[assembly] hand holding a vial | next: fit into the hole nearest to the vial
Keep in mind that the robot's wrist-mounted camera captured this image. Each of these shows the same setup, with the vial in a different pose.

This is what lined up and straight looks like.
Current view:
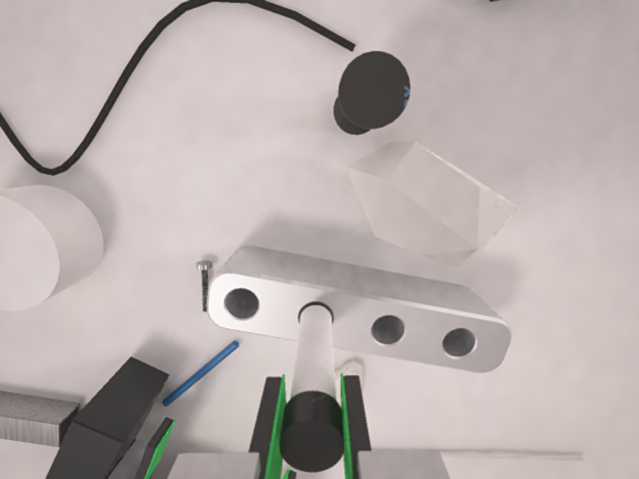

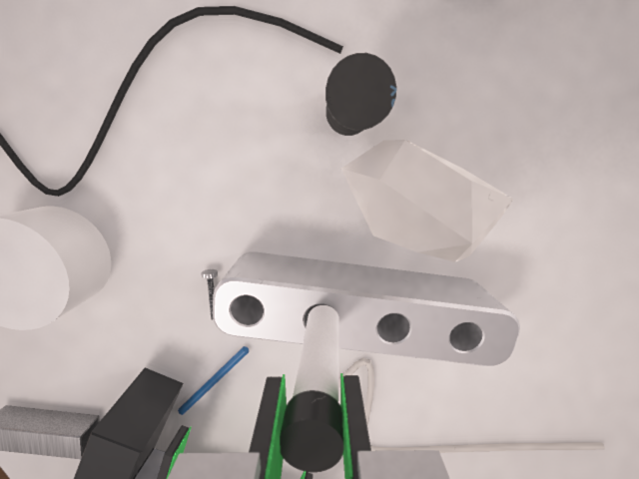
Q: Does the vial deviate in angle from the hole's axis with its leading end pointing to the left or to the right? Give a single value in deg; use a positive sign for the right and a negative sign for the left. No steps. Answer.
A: 3
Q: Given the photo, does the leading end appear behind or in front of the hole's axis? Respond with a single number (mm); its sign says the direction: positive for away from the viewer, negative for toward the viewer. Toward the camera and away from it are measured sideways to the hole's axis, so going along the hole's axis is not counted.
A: -1.3

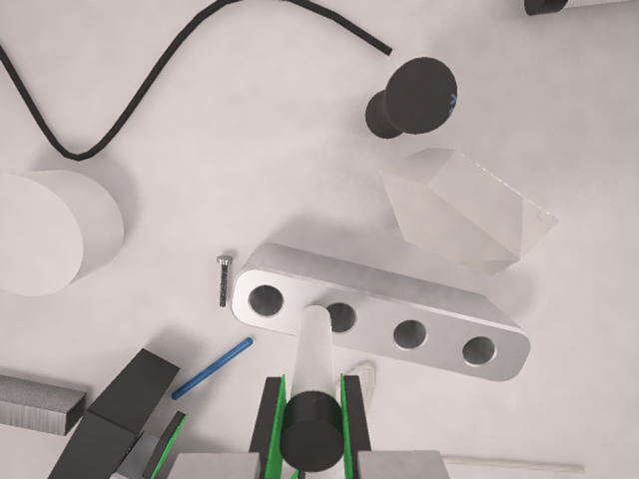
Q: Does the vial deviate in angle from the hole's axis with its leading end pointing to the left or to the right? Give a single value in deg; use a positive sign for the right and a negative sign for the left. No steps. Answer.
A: 0
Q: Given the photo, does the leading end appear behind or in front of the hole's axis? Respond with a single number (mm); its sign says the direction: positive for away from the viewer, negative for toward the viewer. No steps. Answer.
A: -0.7

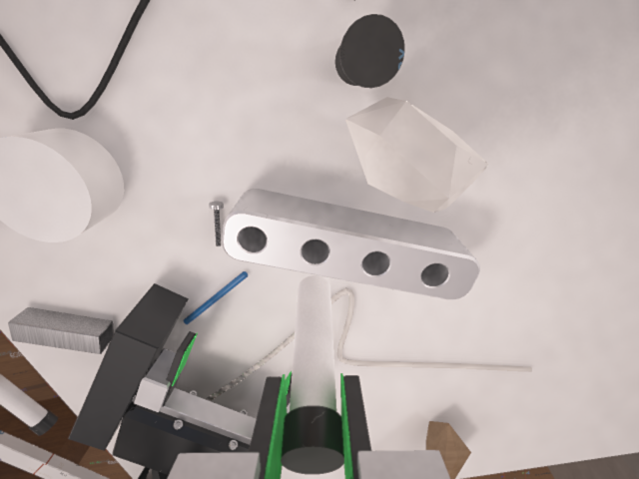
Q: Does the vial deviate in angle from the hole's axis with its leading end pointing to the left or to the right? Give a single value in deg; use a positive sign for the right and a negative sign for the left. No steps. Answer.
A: -1
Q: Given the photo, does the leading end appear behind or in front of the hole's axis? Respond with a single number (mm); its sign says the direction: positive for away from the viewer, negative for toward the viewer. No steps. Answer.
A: -2.3

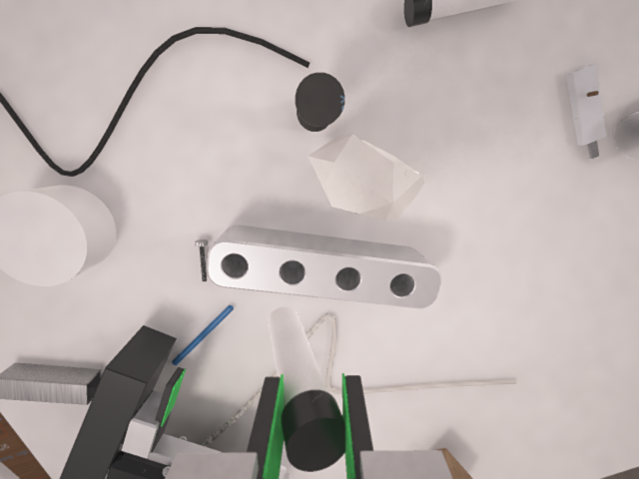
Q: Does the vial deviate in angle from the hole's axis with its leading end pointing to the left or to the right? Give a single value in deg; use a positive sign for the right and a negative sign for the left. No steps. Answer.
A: -11
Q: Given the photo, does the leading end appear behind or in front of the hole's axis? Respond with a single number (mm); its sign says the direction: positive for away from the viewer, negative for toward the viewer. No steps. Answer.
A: 2.9
